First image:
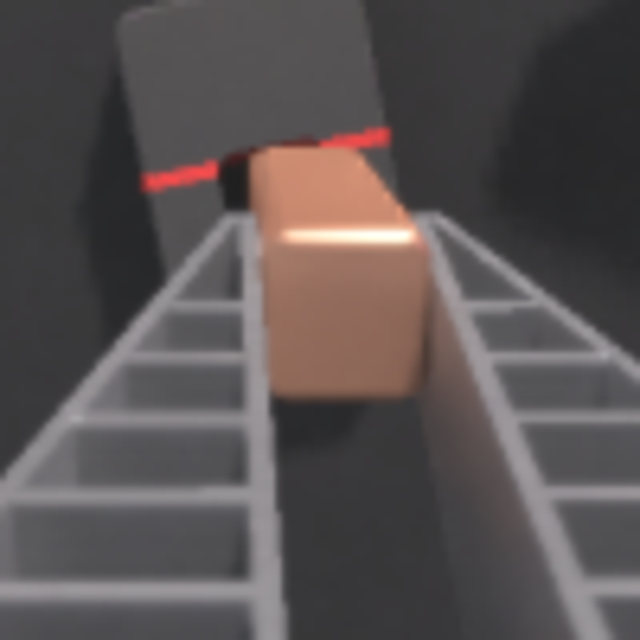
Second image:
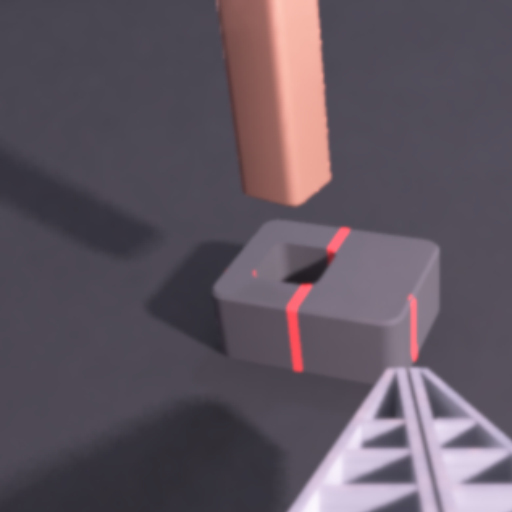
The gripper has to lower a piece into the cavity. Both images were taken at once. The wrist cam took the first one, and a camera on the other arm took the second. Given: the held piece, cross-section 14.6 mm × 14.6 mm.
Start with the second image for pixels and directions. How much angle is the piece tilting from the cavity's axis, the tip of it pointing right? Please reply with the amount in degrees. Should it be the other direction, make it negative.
0
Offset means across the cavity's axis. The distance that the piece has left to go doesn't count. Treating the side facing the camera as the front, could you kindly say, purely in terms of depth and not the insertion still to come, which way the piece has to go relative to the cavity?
Toward the back
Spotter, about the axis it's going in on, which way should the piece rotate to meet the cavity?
Counterclockwise
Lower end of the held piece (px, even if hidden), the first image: (306, 205)
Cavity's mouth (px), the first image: (279, 199)
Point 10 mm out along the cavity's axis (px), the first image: (281, 209)
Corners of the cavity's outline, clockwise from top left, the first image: (213, 155), (323, 133), (345, 243), (235, 264)
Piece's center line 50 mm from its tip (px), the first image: (331, 275)
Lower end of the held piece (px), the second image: (286, 187)
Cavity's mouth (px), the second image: (295, 263)
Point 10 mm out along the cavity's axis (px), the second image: (291, 224)
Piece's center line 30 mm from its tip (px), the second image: (271, 43)
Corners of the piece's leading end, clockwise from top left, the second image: (242, 194), (278, 167), (330, 179), (295, 208)
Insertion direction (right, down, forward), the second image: [0.06, 0.77, 0.63]
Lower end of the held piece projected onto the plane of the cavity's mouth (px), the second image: (295, 271)
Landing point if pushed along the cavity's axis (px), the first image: (299, 185)
